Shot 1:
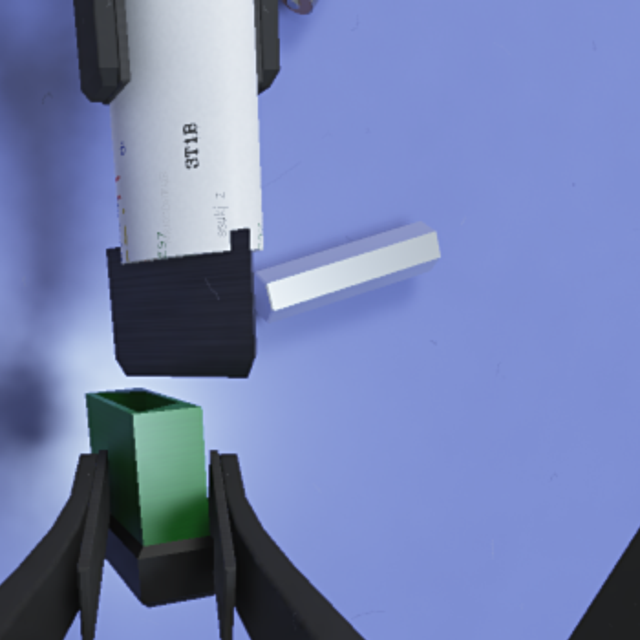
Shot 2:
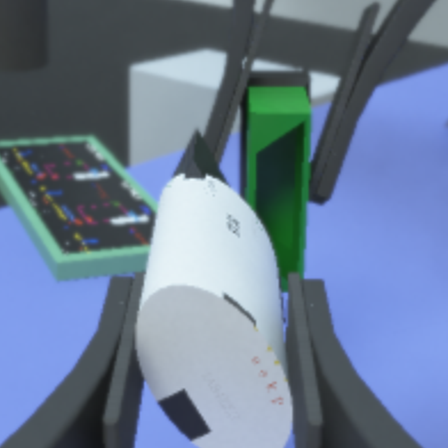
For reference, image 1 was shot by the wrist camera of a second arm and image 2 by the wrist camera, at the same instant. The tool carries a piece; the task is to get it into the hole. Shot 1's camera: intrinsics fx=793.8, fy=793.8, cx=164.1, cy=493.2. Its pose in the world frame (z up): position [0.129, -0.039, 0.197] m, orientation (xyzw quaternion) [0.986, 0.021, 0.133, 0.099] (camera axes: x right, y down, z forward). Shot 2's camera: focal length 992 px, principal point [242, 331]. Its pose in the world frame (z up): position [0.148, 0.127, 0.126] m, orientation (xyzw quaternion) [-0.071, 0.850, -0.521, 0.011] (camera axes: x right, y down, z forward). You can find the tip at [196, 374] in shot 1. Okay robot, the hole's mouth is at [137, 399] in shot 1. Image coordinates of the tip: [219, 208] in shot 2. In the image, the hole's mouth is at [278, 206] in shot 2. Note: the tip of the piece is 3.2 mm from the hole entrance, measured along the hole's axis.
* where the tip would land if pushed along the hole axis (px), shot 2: [220, 202]
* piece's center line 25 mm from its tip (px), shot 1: [187, 226]
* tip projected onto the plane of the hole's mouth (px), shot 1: [197, 393]

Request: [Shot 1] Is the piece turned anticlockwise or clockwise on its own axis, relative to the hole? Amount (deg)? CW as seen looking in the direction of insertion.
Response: anticlockwise, 29°

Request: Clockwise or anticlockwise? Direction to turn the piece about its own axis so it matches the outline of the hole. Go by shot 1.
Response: clockwise
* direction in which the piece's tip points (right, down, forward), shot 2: [-0.01, -0.45, 0.89]
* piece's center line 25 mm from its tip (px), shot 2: [218, 261]

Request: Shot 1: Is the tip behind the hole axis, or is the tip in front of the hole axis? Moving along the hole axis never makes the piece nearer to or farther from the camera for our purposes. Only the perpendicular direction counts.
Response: behind
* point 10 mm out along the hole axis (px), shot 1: [132, 340]
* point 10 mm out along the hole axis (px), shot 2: [280, 225]

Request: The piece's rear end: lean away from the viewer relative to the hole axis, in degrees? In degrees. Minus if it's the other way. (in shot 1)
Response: 0

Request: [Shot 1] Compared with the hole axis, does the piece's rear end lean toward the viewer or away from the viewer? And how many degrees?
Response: 0°

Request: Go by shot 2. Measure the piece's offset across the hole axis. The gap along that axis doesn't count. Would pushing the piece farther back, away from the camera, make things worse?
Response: No

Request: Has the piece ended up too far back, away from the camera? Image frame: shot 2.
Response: No

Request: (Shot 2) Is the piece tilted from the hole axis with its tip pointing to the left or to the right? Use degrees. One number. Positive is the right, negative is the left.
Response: 0

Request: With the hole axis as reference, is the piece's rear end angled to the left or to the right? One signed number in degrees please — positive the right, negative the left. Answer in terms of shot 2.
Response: 0
